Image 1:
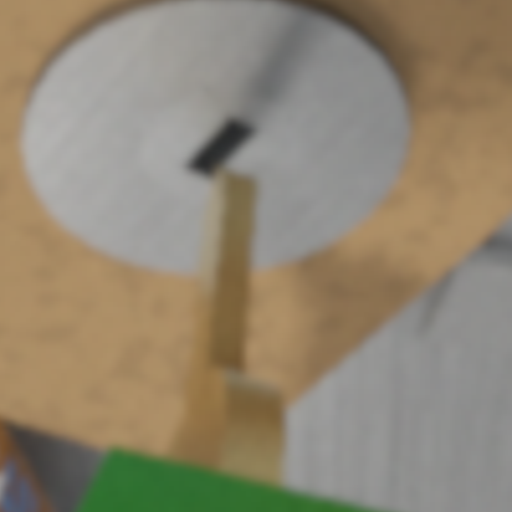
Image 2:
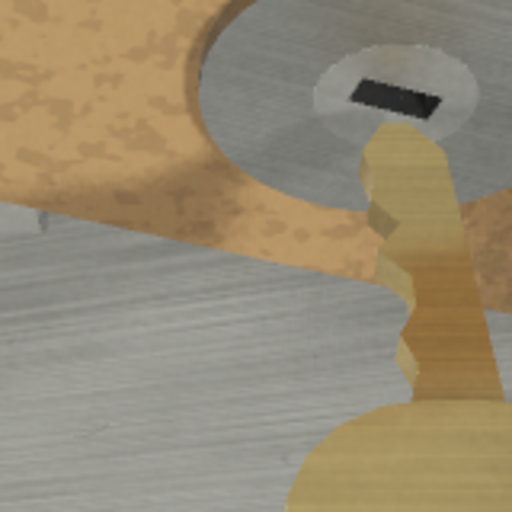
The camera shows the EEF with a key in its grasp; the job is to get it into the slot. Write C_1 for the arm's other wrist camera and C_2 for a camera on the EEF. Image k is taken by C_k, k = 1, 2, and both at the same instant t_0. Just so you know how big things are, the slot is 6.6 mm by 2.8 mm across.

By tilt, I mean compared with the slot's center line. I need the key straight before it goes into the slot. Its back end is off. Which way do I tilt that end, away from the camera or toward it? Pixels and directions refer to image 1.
Away from the camera.
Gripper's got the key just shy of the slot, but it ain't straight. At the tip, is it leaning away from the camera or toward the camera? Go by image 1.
Away
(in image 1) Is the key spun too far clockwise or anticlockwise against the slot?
anticlockwise
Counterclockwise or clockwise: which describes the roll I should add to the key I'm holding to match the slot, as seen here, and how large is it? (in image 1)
Clockwise, 17°.
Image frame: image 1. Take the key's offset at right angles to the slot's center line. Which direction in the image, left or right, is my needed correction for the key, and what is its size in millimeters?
Left, 0.6 mm
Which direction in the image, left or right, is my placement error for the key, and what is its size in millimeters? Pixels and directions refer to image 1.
Right, 0.6 mm
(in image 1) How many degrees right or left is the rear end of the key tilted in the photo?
7° left.
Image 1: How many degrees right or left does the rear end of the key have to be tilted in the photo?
7° right.
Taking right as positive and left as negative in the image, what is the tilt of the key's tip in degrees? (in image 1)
7°
